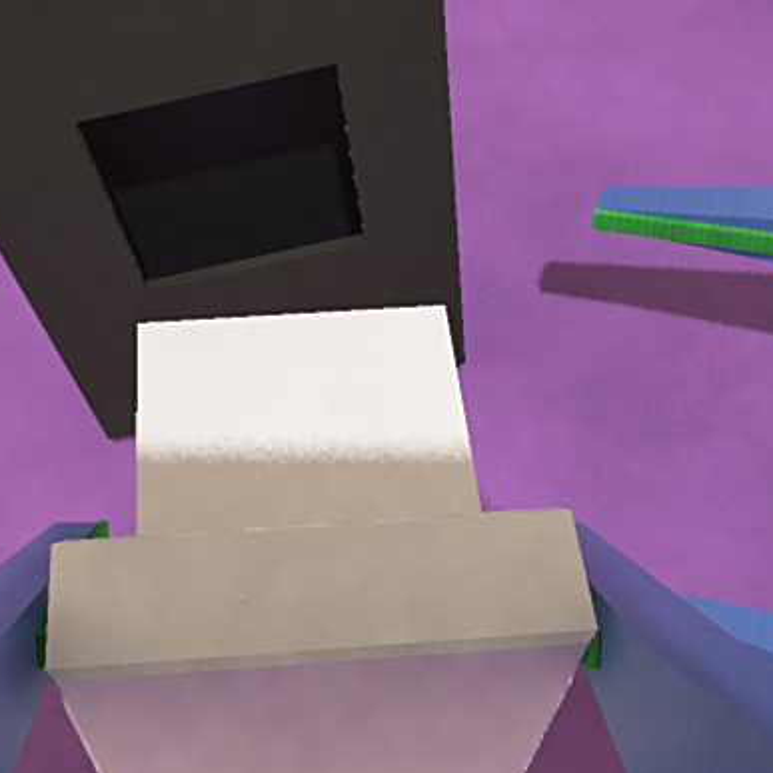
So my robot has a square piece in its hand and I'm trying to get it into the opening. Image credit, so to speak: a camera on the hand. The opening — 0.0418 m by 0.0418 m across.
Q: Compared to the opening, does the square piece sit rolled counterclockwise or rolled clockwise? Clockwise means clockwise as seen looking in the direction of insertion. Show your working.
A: Across its leading end, its midline runs from (155, 412) to (431, 394)
Matched to the opening, that would run from (159, 423) to (431, 382)
So it's rolled about 9° clockwise
So: Clockwise
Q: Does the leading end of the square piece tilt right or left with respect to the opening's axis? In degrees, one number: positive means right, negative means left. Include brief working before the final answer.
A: Leading end at (294, 403)
50 mm back along its center line: (322, 734)
If it were straight, that would be at (352, 733)
The difference has a component of 30.1 px left
At about 8.1 px/mm, that's 30.1 / 8.1 = 3.7 mm
Its back end leans asin(3.7 / 50) = 4° that way, so its leading end points right
So: 4
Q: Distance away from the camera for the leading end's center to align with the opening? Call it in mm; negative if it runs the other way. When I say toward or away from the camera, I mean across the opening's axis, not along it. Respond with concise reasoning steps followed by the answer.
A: Leading end at (294, 403), opening at (232, 188)
Gap along the axis ≈ 47.7 mm
Pushed straight in, it lands at (253, 171)
Its miss has a component of 13.8 px towards the camera
Scale that way ≈ 4.35 px/mm
Offset = 13.8 / 4.35 = 3.2 mm
So: 3.2
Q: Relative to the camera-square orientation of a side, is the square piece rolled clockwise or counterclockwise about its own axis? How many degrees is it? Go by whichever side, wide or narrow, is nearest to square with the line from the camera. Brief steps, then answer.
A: Across its leading end, its midline runs from (155, 412) to (431, 394)
Square to the camera, that would run from (156, 415) to (431, 392)
So it's rolled about 2° clockwise
So: Clockwise, 2°
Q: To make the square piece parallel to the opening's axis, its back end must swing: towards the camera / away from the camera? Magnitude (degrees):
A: Away, 1°
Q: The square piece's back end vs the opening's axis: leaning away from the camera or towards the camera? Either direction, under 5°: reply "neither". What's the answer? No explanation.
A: neither
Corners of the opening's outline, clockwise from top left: (73, 123), (336, 63), (366, 243), (146, 291)
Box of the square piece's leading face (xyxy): [137, 305, 444, 484]
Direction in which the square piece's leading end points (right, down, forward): [-0.08, -0.84, 0.53]
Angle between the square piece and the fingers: 42°
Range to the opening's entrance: 20.1 cm
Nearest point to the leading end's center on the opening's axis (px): (269, 419)
